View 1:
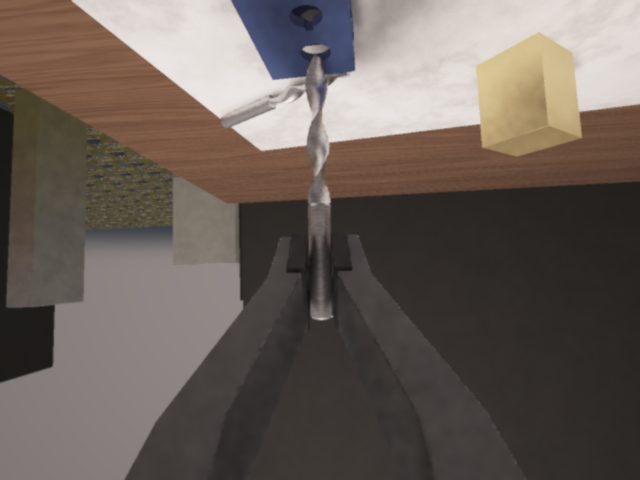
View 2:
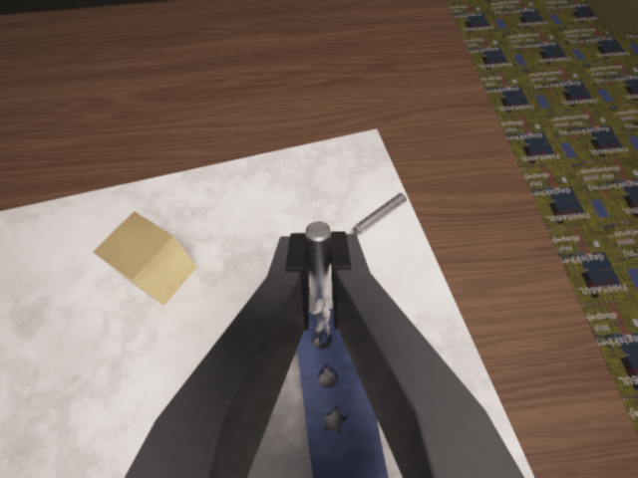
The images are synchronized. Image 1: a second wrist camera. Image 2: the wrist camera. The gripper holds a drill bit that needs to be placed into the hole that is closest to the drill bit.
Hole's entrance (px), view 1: (315, 53)
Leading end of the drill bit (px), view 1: (316, 60)
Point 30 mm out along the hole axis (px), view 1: (318, 128)
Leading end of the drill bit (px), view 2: (321, 337)
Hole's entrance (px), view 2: (321, 338)
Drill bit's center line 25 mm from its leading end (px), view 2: (320, 319)
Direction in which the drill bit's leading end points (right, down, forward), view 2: [0.02, 0.59, 0.81]
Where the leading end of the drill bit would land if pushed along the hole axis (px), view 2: (321, 338)
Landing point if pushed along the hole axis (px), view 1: (315, 53)
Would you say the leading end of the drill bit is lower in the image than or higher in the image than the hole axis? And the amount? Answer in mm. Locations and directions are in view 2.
0 mm
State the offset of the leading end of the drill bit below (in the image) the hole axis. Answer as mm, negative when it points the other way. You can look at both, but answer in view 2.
0
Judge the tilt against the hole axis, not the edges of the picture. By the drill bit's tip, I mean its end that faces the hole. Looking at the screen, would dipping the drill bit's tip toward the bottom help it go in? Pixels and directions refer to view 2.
No
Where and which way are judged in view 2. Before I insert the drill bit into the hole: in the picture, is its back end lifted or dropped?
Lifted
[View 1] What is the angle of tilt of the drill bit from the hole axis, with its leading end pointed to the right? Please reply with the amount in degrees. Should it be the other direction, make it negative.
1
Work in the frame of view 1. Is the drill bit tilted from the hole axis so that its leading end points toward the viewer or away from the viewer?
Toward
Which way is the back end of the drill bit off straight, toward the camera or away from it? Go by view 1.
Away from the camera, by 8°.
